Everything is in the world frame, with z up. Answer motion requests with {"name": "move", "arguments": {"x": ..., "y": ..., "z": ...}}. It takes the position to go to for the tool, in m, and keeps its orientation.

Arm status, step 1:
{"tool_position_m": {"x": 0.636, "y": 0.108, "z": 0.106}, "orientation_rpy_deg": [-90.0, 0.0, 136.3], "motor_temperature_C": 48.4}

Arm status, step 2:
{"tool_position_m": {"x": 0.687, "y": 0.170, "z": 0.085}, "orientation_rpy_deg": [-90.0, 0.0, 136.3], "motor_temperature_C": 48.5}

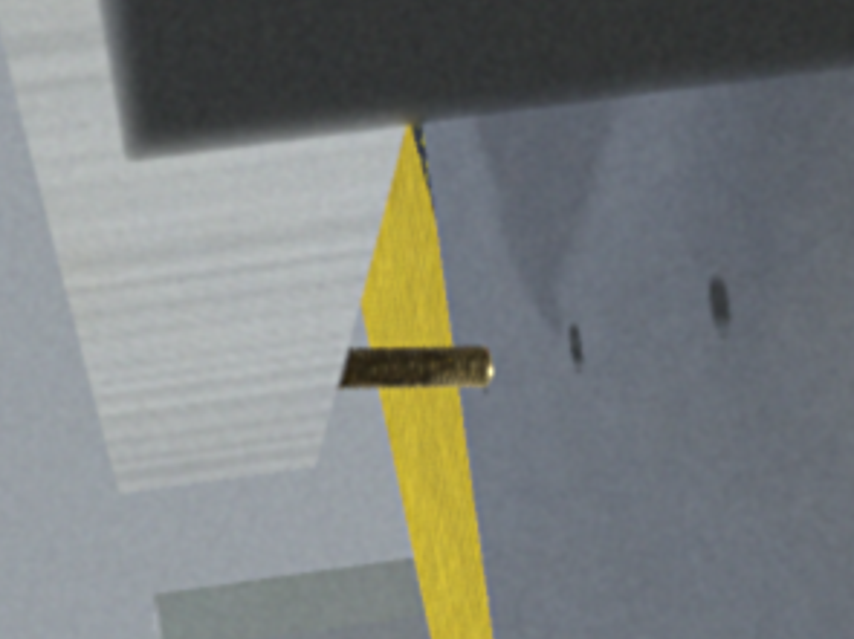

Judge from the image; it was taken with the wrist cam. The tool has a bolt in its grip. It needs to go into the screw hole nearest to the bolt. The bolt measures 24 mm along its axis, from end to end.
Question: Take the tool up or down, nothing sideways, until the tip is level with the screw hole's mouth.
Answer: {"name": "move", "arguments": {"x": 0.687, "y": 0.170, "z": 0.079}}
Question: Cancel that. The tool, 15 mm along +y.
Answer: {"name": "move", "arguments": {"x": 0.687, "y": 0.185, "z": 0.085}}
